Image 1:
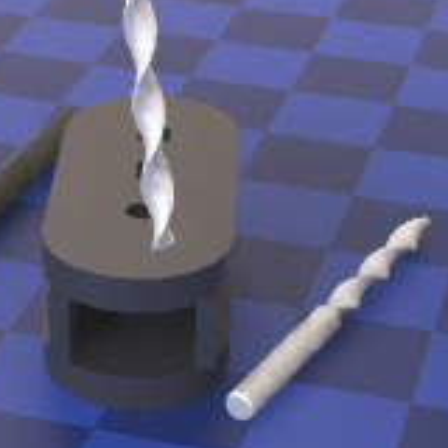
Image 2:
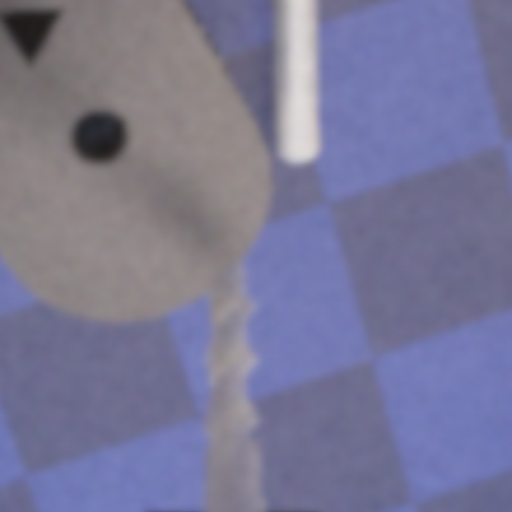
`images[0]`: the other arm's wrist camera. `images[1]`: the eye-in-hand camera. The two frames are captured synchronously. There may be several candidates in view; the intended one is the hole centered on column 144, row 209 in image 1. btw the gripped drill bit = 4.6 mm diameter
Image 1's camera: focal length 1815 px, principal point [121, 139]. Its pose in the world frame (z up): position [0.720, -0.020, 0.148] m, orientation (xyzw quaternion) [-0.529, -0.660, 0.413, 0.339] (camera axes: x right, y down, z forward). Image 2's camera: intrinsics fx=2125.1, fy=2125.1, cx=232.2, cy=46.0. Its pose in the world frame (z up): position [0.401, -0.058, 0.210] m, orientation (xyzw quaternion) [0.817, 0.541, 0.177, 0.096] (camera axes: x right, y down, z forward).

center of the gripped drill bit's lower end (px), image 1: [163, 245]
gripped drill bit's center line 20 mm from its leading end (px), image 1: [148, 107]
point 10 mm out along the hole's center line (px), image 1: [145, 149]
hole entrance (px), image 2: [100, 137]
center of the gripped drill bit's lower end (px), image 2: [232, 280]
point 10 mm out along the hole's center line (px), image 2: [114, 179]
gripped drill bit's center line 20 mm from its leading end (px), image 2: [232, 369]
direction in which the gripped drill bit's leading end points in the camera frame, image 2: [0.00, -0.29, 0.96]
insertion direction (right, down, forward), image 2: [-0.19, -0.35, 0.92]
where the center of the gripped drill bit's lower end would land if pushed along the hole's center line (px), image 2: [224, 260]
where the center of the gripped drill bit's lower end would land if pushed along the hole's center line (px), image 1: [162, 271]
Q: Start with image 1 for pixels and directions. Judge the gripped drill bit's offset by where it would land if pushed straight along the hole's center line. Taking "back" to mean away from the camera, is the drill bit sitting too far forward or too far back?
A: too far forward
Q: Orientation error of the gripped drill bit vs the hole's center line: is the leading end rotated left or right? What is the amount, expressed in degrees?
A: 7° right
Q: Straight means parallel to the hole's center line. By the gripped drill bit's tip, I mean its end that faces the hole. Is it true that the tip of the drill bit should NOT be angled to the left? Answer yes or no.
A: no
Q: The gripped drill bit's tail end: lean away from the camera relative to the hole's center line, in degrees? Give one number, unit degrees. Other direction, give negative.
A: 9
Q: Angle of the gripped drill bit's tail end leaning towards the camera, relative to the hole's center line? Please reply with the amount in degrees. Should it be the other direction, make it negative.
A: -9
